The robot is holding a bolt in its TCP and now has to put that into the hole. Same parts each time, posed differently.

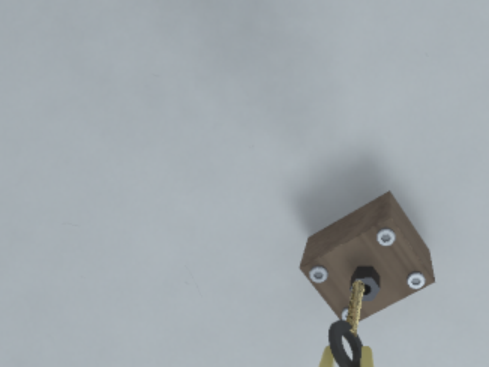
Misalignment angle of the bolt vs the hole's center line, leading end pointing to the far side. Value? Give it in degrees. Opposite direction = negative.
0

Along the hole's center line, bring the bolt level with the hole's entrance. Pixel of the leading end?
[359, 275]

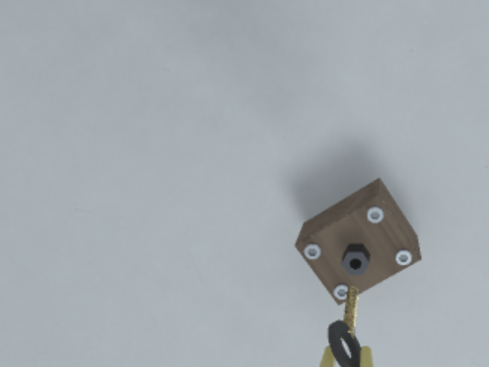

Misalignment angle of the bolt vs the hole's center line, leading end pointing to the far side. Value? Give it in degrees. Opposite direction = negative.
0

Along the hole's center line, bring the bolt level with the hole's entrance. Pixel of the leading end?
[355, 263]

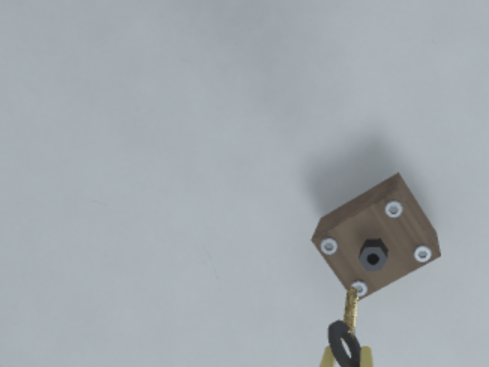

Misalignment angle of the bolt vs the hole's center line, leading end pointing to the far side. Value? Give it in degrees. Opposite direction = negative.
0

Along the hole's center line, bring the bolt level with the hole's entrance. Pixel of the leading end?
[356, 269]

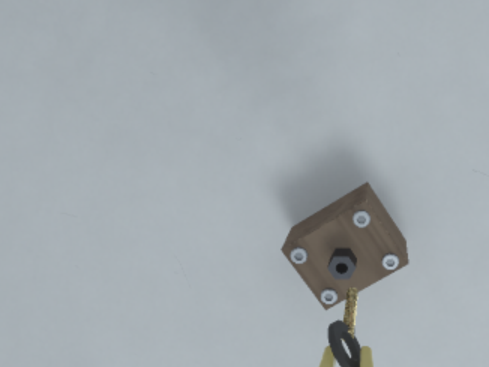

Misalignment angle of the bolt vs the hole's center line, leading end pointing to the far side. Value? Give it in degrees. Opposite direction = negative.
0

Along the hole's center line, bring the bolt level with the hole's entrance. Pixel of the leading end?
[355, 266]

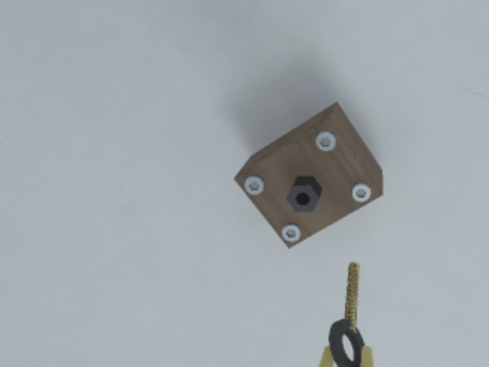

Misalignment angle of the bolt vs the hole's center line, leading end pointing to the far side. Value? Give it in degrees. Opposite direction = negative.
-14

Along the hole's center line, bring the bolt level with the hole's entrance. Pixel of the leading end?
[355, 256]
